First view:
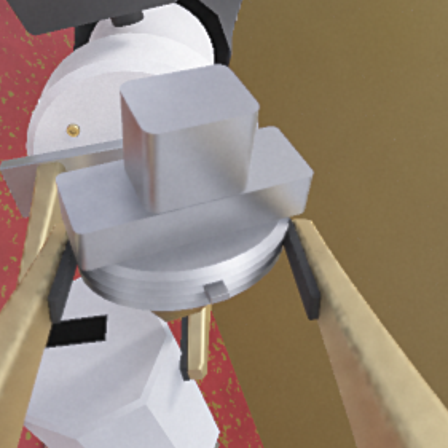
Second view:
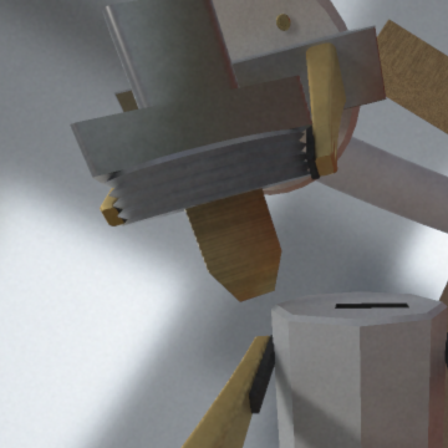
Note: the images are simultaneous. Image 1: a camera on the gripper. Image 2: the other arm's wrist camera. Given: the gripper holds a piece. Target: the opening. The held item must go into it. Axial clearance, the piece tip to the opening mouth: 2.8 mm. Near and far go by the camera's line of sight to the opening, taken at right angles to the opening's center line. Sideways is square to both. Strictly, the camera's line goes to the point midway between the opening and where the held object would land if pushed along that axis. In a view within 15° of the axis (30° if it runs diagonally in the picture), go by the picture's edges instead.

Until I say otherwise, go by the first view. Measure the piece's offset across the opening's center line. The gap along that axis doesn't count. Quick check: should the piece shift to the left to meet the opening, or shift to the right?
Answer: It should shift to the left.
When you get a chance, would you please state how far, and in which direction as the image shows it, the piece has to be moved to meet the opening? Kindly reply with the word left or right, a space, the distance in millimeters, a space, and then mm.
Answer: left 24 mm
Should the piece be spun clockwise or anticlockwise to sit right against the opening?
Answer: clockwise
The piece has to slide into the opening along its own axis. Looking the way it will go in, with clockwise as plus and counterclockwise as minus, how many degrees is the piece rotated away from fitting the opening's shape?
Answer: -21°
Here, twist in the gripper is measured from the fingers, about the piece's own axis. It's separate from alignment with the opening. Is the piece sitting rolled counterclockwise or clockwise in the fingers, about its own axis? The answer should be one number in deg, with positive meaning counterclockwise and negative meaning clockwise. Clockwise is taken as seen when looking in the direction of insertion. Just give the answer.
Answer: +21
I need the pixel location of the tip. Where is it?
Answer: (180, 311)
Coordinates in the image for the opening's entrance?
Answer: (72, 331)
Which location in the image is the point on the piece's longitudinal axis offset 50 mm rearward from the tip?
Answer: (186, 137)
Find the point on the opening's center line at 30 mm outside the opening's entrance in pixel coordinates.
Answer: (20, 261)
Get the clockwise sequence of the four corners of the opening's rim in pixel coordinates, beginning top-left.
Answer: (41, 322), (107, 314), (105, 341), (37, 349)
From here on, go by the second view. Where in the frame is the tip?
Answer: (256, 295)
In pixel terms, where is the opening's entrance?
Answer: (371, 305)
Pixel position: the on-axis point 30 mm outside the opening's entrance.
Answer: (370, 171)
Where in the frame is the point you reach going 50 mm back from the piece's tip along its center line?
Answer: (175, 60)
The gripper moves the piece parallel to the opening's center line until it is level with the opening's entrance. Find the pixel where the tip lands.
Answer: (257, 307)
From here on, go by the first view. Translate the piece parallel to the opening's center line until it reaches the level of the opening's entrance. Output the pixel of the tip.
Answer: (182, 317)
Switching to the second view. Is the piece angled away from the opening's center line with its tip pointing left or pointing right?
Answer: right
